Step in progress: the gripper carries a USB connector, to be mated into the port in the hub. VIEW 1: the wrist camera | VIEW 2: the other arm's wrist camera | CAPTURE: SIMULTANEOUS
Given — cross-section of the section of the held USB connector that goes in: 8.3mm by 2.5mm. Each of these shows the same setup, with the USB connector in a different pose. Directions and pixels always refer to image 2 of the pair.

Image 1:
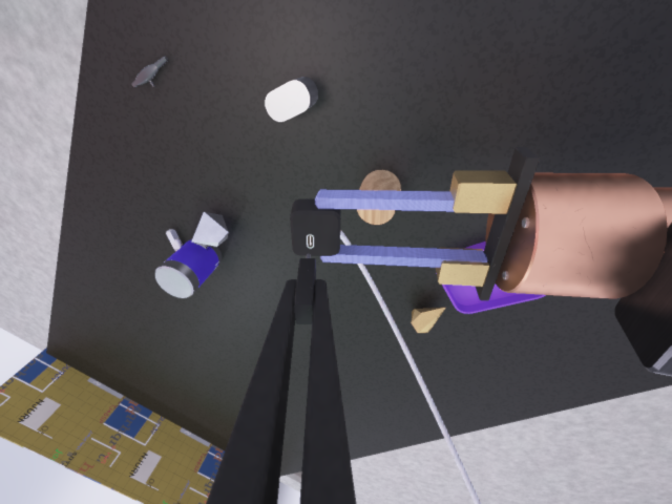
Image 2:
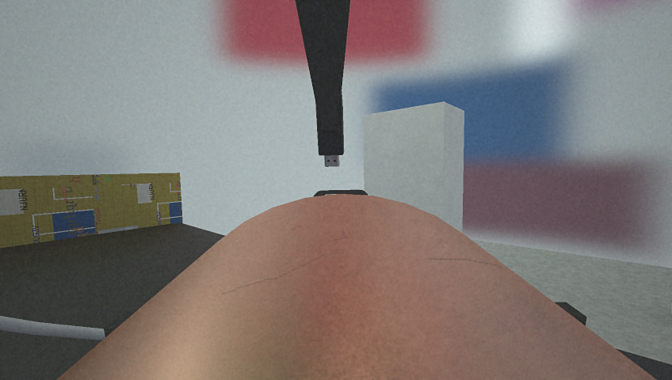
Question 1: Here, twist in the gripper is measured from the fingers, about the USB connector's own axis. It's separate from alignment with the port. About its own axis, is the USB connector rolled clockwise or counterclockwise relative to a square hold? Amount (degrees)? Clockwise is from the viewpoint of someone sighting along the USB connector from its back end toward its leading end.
0°
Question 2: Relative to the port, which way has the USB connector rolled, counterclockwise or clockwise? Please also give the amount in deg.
0°
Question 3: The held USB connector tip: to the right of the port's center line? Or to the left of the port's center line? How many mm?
0 mm
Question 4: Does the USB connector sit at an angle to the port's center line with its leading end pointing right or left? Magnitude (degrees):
0°
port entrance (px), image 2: [333, 195]
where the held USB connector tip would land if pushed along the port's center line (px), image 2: [333, 195]

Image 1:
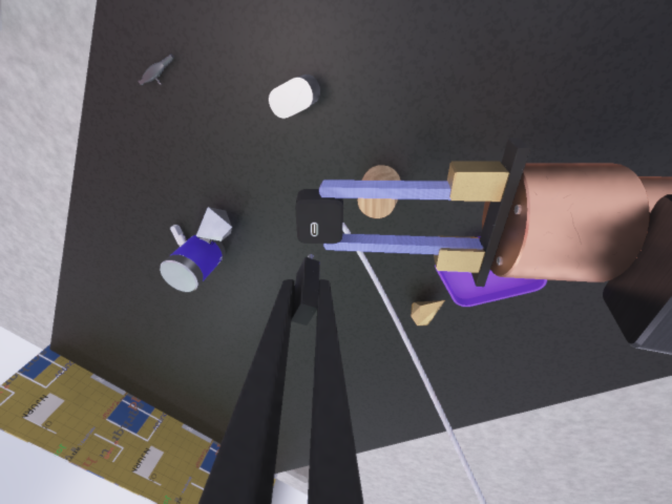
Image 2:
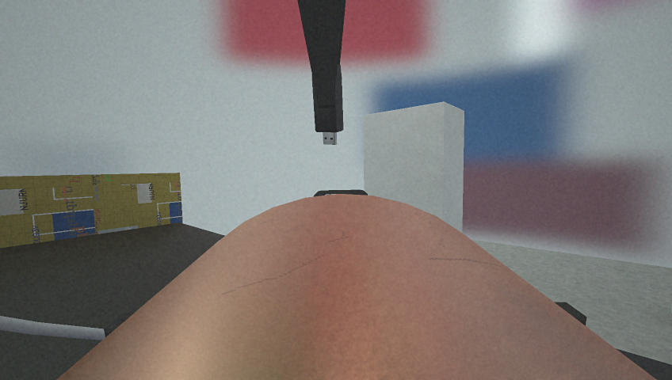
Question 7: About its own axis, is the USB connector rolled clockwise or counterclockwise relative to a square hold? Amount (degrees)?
clockwise, 24°
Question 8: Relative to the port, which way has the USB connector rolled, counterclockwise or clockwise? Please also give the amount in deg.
clockwise, 24°
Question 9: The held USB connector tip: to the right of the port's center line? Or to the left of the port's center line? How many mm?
left, 1 mm
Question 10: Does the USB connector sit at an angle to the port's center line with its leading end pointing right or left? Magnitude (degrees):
0°
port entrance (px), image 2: [333, 195]
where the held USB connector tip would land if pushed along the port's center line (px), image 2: [332, 194]
